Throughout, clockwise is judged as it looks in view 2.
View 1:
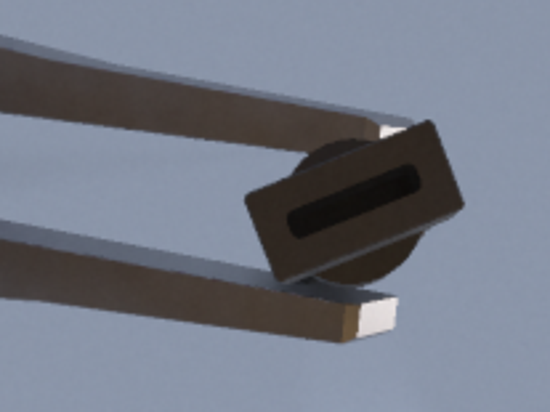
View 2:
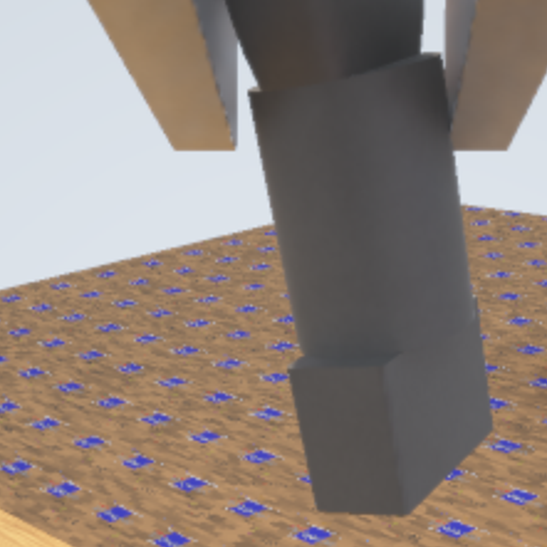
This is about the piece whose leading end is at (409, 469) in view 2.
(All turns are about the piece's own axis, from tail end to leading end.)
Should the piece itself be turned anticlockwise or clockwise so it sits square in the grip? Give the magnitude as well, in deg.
Anticlockwise, 28 deg

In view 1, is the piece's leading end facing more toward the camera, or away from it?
Toward
